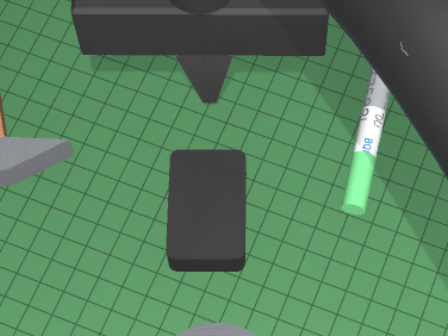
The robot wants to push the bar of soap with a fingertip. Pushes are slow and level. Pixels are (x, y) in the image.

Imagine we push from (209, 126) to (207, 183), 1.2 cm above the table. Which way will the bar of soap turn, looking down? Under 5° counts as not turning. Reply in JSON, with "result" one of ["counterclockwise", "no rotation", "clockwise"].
{"result": "no rotation"}
